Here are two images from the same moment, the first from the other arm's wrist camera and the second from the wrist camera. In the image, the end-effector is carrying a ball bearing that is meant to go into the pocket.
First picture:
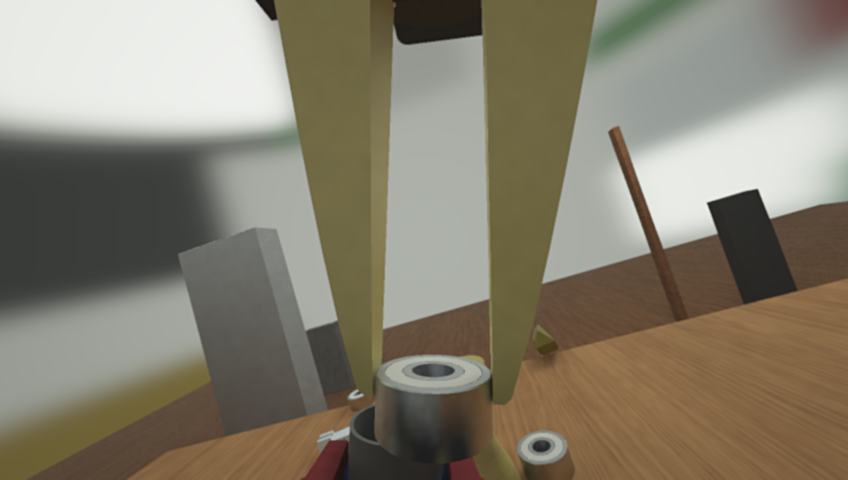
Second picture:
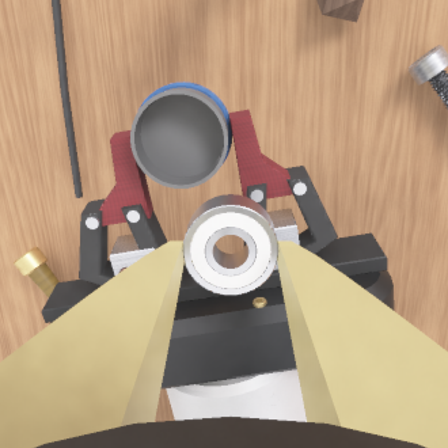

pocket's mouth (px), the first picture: [396, 419]
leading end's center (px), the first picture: [433, 427]
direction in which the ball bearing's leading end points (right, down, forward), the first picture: [0.00, 0.99, -0.11]
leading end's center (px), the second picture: [230, 237]
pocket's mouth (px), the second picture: [179, 140]
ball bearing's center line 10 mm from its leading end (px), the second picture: [230, 248]
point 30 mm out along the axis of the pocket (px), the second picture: [169, 156]
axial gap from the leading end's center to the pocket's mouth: 12.4 mm
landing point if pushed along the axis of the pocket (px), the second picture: [230, 226]
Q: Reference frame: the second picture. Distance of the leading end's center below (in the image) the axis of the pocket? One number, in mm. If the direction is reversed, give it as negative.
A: 28.7
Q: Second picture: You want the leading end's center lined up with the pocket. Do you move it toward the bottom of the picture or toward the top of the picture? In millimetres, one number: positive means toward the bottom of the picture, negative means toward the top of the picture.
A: -28.7
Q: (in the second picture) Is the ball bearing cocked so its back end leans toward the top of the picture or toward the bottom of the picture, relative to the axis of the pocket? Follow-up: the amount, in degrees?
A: 0°
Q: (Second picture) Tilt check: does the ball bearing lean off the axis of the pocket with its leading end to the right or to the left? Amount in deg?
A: 0°
